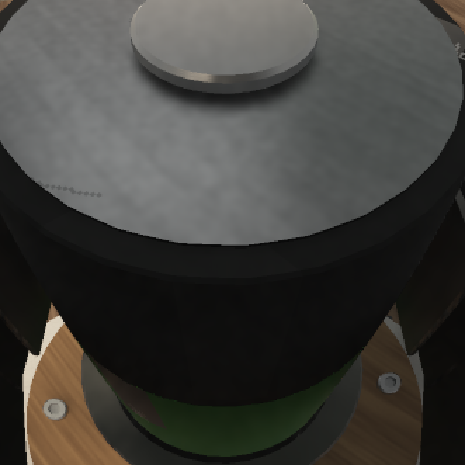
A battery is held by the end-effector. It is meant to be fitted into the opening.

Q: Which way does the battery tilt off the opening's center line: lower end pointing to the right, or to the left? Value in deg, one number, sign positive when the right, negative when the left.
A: -0.2
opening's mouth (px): [221, 364]
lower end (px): [222, 358]
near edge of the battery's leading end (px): [223, 456]
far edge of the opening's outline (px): [221, 275]
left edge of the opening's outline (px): [112, 358]
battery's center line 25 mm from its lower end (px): [222, 293]
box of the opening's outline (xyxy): [111, 276, 331, 462]
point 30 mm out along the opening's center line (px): [221, 287]
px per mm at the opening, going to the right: 6.5
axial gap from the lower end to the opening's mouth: 2.7 mm
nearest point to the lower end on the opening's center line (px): [221, 359]
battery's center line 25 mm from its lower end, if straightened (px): [222, 293]
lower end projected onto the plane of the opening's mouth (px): [222, 362]
